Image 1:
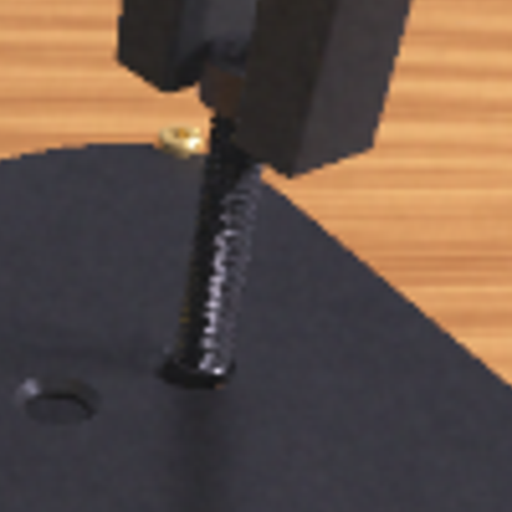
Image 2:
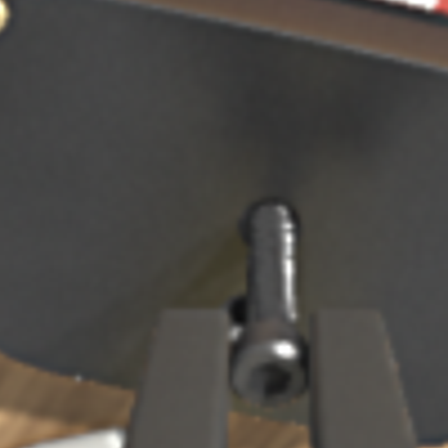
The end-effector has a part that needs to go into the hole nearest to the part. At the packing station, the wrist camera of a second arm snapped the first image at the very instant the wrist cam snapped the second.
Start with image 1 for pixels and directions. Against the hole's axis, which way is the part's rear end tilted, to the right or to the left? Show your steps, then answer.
Tip at (200, 360)
20 mm back along its center line: (228, 197)
If it were straight, that would be at (216, 190)
The difference has a component of 12.6 px to the right
At about 10.03 px/mm, that's 12.6 / 10.03 = 1.3 mm
Its rear end leans asin(1.3 / 20) = 4° that way, so its tip points to the left
Final answer: right
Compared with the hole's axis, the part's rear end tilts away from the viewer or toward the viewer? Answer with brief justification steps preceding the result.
If it were straight, the part would be seen about 58° from end-on
It's seen about 56° from end-on
Its rear end leans 58 - 56 = 2° toward the viewer, so its tip points away from the viewer
Final answer: toward
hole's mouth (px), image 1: (192, 366)
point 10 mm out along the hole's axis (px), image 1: (200, 282)
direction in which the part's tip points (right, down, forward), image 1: [-0.11, 0.79, 0.60]
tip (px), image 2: (269, 222)
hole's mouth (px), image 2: (269, 227)
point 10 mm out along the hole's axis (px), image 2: (263, 264)
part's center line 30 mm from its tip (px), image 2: (269, 345)
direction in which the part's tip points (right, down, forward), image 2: [0.00, -0.55, 0.83]
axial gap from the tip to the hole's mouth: 0.4 mm
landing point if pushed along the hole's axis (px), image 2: (270, 220)
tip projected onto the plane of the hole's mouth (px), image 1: (200, 363)
